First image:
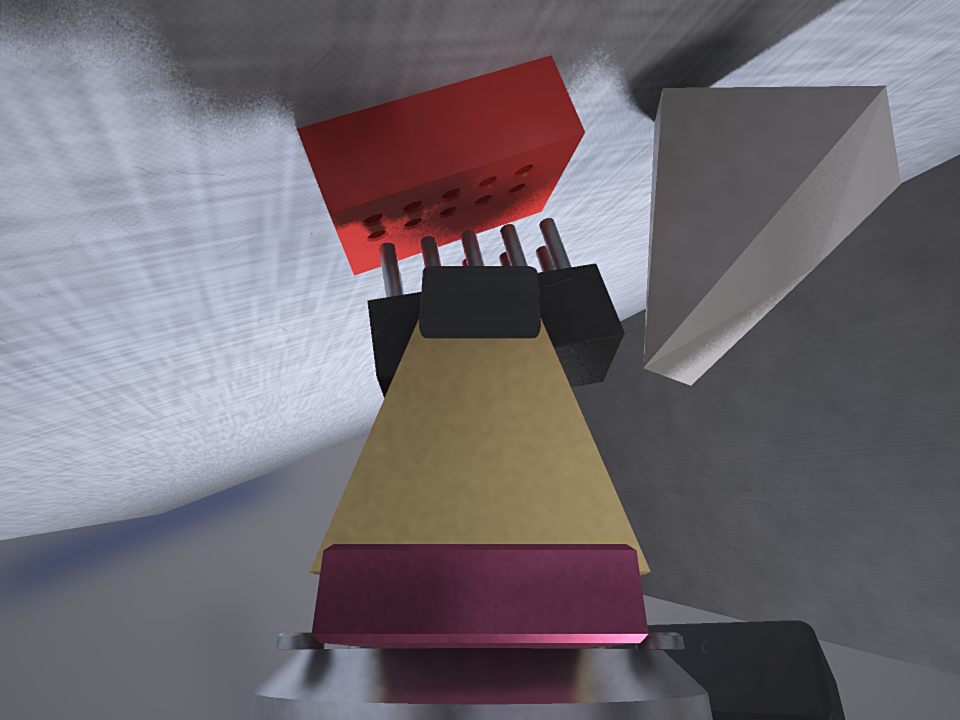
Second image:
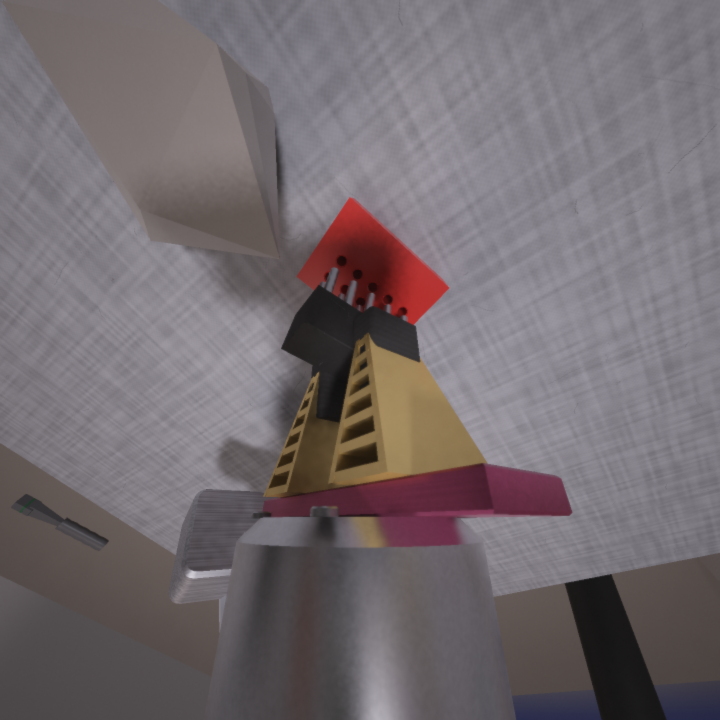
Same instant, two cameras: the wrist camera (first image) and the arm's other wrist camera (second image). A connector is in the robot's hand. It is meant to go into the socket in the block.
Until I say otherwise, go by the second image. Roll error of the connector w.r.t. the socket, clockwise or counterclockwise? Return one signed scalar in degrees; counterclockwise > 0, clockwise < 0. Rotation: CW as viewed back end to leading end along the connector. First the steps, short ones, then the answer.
Across its leading end, its midline runs from (325, 276) to (399, 325)
Matched to the socket, that would run from (325, 276) to (399, 325)
So it's rolled about 0°
=> 0
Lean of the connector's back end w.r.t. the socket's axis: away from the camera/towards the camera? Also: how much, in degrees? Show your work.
If it were straight, the connector would be seen about 17° from end-on
It's seen about 43° from end-on
Its back end leans 43 - 17 = 26° away from the camera, so its leading end points towards the camera
=> Away, 26°
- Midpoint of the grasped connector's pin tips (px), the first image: (468, 249)
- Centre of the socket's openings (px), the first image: (450, 204)
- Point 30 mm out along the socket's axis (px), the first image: (504, 338)
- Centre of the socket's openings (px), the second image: (366, 295)
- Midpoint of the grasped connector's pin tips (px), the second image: (365, 302)
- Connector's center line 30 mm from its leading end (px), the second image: (350, 366)
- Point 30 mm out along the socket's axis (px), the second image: (360, 320)
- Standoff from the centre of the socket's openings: 10.3 mm
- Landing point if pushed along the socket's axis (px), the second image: (366, 294)
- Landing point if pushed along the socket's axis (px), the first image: (450, 204)
